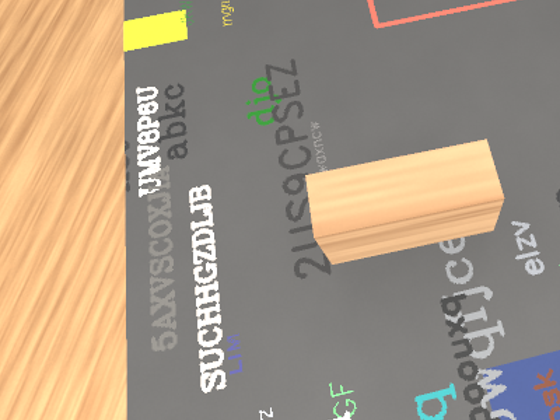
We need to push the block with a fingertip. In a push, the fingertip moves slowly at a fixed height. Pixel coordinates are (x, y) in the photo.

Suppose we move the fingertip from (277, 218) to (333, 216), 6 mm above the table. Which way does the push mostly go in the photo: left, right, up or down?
right

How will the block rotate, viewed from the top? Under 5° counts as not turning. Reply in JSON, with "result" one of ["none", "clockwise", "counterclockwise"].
{"result": "none"}
